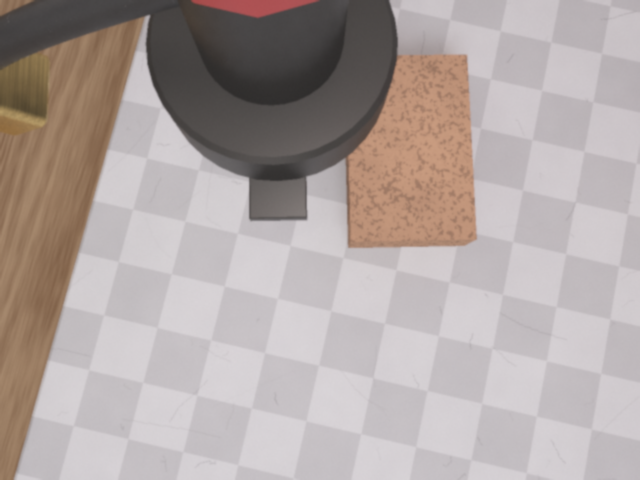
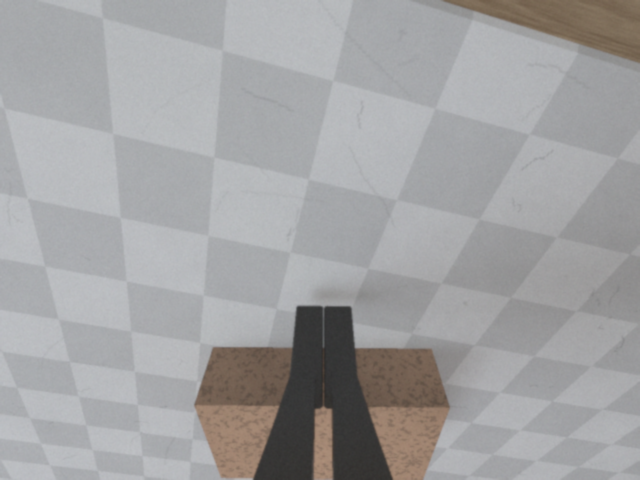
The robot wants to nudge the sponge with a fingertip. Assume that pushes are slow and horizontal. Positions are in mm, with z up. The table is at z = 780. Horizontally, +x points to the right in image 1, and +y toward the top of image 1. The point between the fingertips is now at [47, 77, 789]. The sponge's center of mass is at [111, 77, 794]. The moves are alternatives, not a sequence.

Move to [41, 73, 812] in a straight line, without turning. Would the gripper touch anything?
No

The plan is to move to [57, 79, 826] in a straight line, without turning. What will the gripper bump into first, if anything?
Nothing

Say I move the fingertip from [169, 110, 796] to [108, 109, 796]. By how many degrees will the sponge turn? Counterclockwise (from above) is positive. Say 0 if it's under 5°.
28
